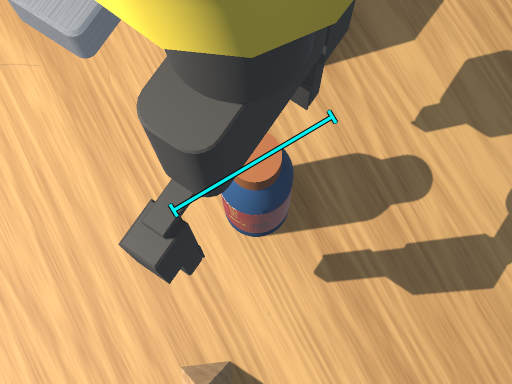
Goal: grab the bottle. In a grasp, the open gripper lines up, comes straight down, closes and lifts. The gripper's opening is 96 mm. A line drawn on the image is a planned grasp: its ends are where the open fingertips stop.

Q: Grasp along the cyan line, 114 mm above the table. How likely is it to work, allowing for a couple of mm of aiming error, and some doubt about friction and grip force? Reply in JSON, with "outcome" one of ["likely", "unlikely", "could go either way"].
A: {"outcome": "likely"}
